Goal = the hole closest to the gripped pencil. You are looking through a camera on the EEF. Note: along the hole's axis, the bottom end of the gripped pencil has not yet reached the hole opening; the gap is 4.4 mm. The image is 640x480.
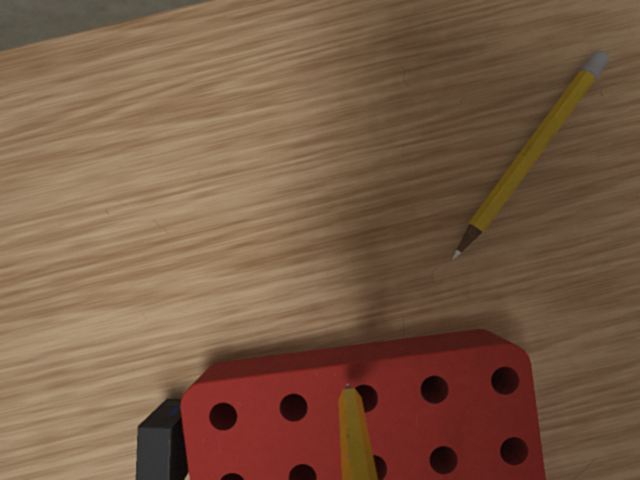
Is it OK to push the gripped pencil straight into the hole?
No. Move the gripped pencil 0.0062 m right and 0.0094 m away from the camera. Then push it straight in.
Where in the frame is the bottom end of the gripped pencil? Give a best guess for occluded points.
(348, 385)
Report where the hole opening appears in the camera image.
(364, 398)
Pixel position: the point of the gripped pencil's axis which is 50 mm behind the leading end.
(352, 421)
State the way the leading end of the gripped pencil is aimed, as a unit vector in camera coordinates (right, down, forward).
[0.01, -0.01, 1.00]
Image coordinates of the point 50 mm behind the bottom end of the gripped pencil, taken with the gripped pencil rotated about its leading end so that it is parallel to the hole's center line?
(353, 420)
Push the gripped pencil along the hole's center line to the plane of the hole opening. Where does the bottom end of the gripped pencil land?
(347, 382)
